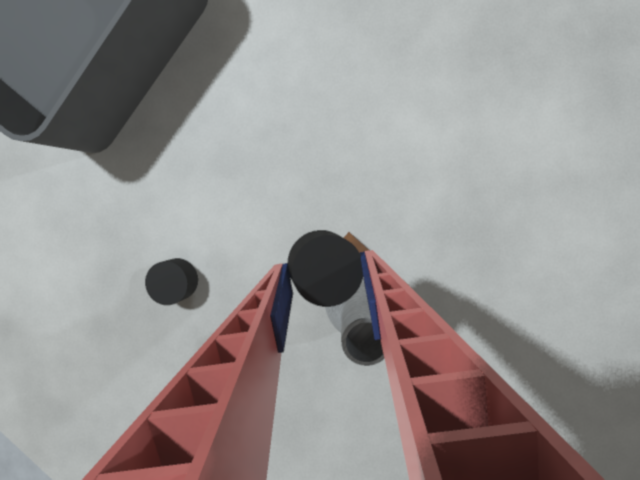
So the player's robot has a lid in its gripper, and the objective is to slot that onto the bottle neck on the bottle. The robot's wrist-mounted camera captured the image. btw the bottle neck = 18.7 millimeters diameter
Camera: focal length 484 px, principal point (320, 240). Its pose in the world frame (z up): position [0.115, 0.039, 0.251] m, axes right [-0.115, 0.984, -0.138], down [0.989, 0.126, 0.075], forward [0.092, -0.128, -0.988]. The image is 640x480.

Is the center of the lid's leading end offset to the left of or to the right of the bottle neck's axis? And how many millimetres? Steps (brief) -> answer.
Leading end at (320, 263), bottle neck at (366, 342)
Gap along the axis ≈ 4.0 mm
Pushed straight on, it lands at (320, 260)
Its miss has a component of 42.0 px left
Scale that way ≈ 2.77 px/mm
Offset = 42.0 / 2.77 = 15.2 mm
So: Left, 15.2 mm
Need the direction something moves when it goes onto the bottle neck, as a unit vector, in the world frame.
[-0.08, -0.11, -0.99]
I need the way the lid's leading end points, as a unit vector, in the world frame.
[-0.02, -0.31, -0.95]
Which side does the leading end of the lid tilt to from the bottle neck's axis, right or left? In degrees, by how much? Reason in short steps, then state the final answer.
Leading end at (320, 263)
10 mm back along its center line: (325, 268)
If it were straight, that would be at (319, 269)
The difference has a component of 6.2 px right
At about 3.04 px/mm, that's 6.2 / 3.04 = 2.0 mm
Its tail end leans asin(2.0 / 10) = 12° that way, so its leading end points left
So: Left, 12°
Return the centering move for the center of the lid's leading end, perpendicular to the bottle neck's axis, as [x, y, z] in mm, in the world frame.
[28.3, 19.8, -4.5]
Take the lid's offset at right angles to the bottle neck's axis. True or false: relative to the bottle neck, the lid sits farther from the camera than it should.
False
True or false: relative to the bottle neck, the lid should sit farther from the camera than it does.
True
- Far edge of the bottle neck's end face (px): (367, 366)
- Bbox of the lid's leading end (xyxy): [287, 229, 352, 295]
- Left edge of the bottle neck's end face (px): (341, 343)
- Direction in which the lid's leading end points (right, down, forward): [-0.17, -0.13, 0.98]
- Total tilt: 12°
